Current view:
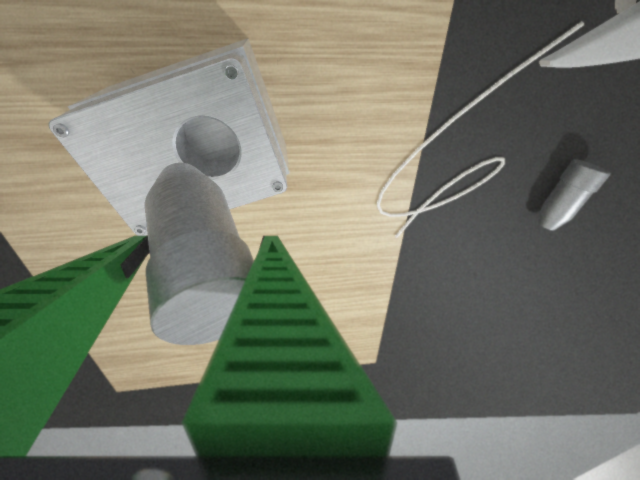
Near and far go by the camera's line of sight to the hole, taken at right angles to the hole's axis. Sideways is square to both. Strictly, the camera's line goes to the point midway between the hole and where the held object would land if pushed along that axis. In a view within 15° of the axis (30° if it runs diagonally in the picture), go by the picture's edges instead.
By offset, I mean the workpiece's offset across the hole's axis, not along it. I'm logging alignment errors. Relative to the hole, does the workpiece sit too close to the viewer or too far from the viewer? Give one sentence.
It sits too close to the viewer.

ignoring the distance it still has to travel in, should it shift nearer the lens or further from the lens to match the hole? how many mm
further from the lens, 2 mm

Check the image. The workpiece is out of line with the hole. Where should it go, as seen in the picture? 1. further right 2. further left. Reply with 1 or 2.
1

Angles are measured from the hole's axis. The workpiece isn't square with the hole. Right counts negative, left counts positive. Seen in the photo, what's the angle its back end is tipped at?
-20°
